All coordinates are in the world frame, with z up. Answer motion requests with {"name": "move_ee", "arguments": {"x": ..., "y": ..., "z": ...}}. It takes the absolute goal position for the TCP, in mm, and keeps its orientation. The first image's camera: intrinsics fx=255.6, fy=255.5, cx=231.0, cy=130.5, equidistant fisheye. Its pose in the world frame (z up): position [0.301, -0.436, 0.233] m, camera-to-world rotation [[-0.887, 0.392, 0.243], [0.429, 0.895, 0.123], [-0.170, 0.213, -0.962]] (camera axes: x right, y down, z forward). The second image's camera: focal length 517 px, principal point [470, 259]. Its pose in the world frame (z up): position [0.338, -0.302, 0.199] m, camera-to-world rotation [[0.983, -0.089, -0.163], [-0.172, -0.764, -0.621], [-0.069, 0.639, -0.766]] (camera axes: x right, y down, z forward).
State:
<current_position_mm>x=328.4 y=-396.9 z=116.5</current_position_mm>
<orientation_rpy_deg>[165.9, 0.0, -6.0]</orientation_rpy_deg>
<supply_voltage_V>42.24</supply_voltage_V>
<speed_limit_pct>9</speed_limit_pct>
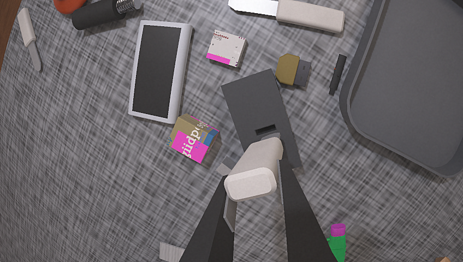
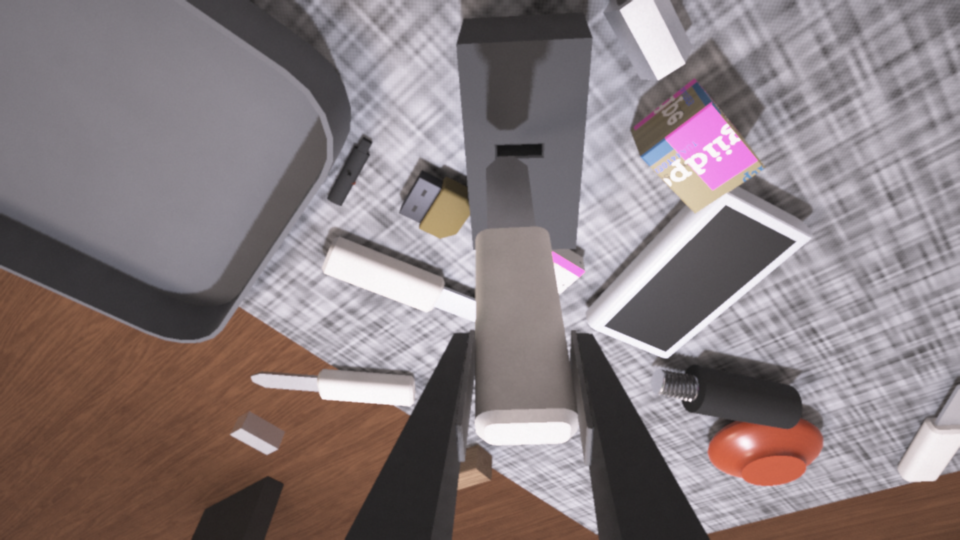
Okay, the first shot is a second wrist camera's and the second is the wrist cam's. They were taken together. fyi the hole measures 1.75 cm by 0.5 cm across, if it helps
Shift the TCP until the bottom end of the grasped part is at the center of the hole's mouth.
{"name": "move_ee", "arguments": {"x": 333.1, "y": -400.4, "z": 106.1}}
